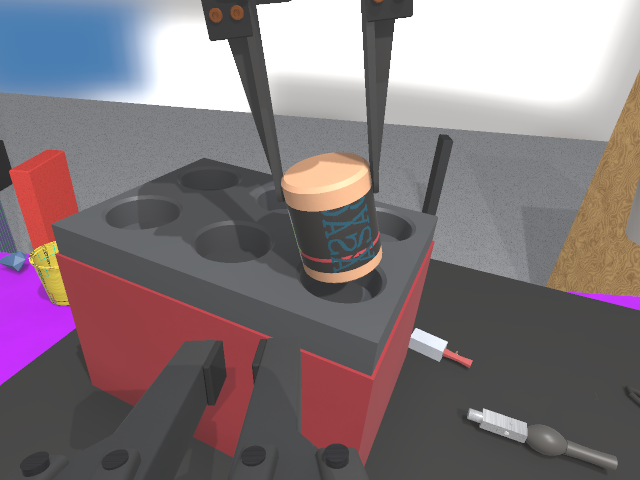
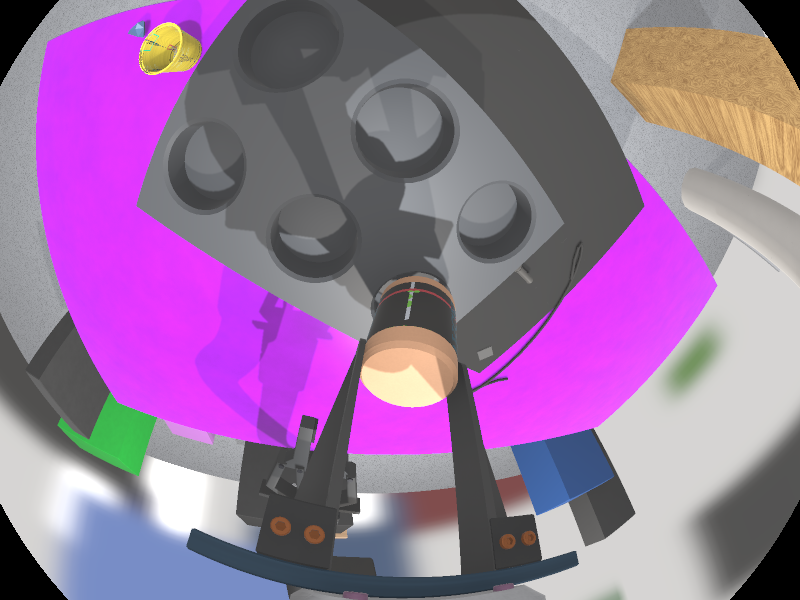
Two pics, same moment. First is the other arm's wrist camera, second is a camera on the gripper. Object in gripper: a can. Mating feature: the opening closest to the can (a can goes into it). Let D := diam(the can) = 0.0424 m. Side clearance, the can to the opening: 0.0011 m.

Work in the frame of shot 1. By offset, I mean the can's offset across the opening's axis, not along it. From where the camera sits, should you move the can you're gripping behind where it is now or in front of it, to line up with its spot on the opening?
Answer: In front

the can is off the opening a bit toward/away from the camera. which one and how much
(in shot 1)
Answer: away, 4.4 mm

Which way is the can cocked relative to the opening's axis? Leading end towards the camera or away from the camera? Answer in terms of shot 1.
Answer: away

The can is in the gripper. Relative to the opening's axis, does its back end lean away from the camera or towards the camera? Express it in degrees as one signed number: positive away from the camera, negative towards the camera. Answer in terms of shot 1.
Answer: -4

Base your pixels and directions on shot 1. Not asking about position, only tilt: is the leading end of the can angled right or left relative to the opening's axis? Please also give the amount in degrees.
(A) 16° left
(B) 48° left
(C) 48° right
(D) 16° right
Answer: D

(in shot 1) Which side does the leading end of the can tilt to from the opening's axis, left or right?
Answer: right
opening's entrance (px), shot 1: (341, 274)
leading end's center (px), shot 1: (342, 260)
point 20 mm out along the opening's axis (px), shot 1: (345, 242)
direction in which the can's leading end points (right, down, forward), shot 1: [0.20, 0.83, 0.52]
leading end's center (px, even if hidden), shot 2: (417, 307)
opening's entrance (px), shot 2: (412, 306)
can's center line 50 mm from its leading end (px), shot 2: (407, 375)
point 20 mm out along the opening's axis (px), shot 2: (418, 329)
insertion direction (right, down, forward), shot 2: [-0.14, -0.58, 0.80]
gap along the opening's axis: 6.1 mm
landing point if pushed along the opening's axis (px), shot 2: (415, 301)
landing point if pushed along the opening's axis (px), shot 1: (341, 269)
